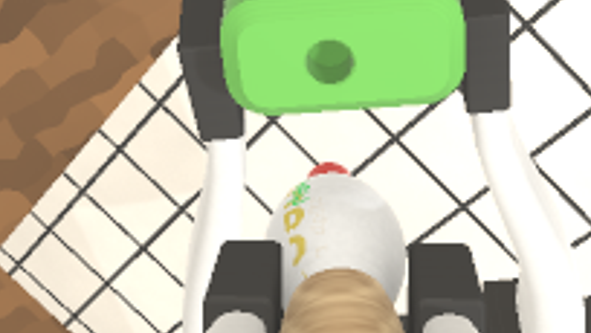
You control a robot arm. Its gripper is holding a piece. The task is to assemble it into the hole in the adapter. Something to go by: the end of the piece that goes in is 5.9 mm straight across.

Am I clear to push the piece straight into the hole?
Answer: Not yet. Tilt the piece's rear end 2° left, pivoting on its tip. Move the piece 7 mm toward the camera. Then slide it straight in.
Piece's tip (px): (328, 180)
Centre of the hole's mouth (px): (329, 63)
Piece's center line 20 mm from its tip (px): (336, 271)
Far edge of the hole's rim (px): (329, 85)
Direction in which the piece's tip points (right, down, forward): [-0.07, -0.58, 0.81]
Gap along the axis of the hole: 20 mm
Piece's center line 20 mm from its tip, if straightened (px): (330, 268)
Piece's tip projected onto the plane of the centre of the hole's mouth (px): (327, 110)
